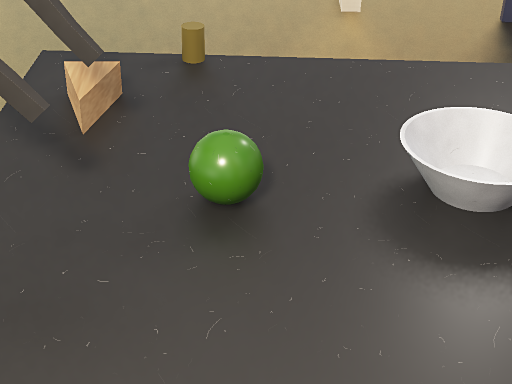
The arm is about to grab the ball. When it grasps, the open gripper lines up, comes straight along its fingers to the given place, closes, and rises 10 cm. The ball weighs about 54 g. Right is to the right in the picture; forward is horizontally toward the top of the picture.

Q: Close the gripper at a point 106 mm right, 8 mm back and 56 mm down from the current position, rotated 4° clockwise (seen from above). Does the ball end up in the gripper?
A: Yes.
